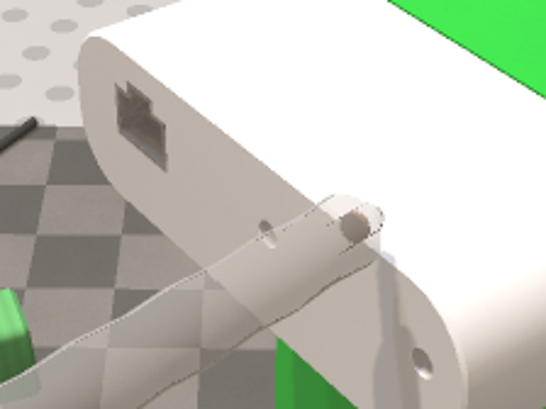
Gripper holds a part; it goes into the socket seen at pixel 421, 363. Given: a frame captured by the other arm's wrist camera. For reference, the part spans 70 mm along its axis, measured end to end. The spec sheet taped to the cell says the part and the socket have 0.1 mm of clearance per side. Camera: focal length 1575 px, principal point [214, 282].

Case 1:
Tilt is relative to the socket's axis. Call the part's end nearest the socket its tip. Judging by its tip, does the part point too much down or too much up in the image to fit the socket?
up

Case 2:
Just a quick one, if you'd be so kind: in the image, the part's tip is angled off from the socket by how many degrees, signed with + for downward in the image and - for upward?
-6°

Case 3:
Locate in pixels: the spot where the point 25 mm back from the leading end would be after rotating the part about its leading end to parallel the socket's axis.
[196, 293]

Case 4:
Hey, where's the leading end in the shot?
[373, 215]

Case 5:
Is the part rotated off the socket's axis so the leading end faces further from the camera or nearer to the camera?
further

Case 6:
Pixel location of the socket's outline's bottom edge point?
[428, 377]

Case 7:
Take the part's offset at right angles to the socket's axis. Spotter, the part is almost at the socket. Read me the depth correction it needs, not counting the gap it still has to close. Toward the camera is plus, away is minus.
-7.0 mm

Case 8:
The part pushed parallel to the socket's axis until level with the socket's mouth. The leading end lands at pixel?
[383, 211]

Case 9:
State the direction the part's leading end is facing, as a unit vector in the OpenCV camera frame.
[0.62, -0.36, 0.70]

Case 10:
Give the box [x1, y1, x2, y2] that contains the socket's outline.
[411, 348, 432, 377]

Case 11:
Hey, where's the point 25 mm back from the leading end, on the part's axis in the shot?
[244, 293]

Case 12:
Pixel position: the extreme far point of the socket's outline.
[414, 366]

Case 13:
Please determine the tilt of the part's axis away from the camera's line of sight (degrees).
40

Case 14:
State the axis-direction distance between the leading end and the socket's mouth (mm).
1.5

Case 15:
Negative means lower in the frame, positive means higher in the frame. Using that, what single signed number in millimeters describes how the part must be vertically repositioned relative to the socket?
-18.3 mm

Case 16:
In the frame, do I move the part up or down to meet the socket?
down
